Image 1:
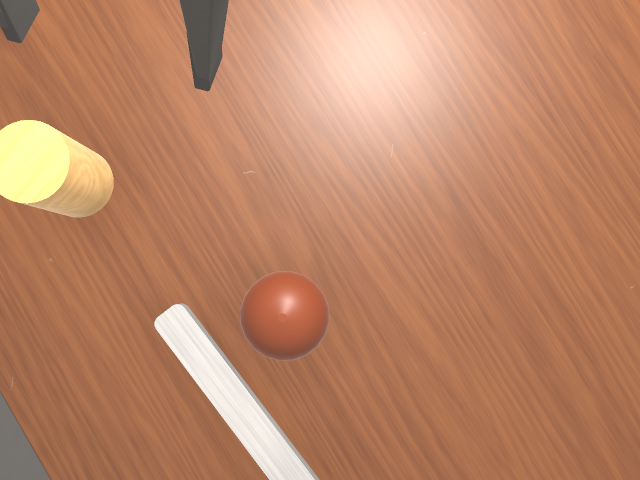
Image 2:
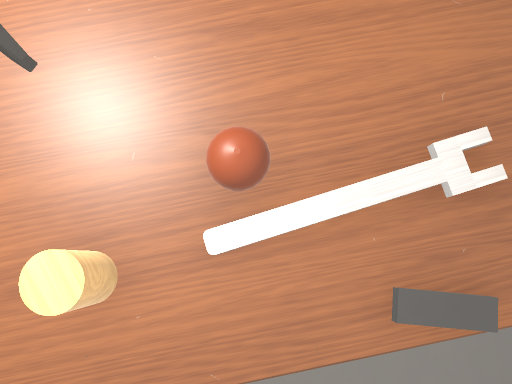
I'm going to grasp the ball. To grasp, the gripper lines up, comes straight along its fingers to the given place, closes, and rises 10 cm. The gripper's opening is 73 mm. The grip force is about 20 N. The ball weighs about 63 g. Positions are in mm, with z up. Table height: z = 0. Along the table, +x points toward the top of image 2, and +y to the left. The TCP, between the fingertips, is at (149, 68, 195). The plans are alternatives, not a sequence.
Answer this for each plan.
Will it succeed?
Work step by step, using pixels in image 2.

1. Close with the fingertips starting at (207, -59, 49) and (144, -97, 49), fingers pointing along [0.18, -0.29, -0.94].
Open fingertips: (232, 107) and (275, 177)
Their height above the table: 49 mm
Way in: clear.
The fingers overlap it by 12 mm from their tips.
They meet a corner or a slope.
That's too steep for friction to hold.
Answer: No.

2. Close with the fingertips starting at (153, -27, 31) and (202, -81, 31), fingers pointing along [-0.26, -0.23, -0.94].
Open fingertips: (196, 171) and (257, 119)
Their height above the table: 31 mm
Way in: clear.
The fingers overlap it by 21 mm from their tips.
Width at the pads: 54 mm
Once gripped, the pads press on it about 20° from head-on.
Weight: about 63 g
Center of mass: (238, 158)
The pads can hold that.
Answer: Yes.
